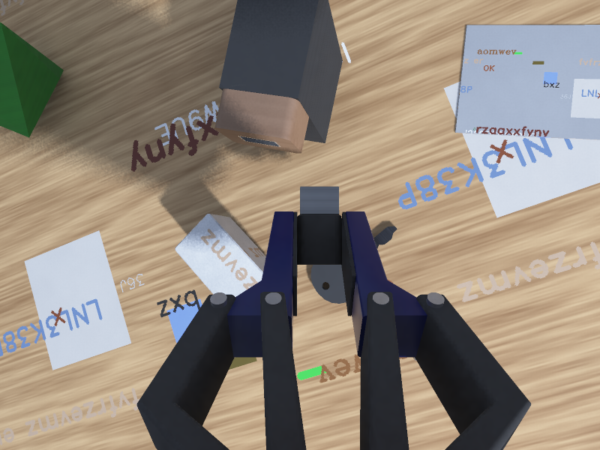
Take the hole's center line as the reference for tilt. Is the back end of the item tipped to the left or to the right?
right
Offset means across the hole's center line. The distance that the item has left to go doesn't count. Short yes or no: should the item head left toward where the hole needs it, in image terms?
Yes
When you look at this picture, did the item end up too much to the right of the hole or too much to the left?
right
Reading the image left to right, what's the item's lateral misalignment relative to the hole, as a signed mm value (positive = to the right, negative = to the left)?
+26.9 mm
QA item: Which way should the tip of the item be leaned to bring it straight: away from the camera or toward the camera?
The tip should be leaned 7° toward the camera.
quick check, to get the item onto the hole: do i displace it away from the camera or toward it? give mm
away from the camera, 9.1 mm
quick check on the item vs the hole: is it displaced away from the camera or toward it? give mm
toward the camera, 9.1 mm
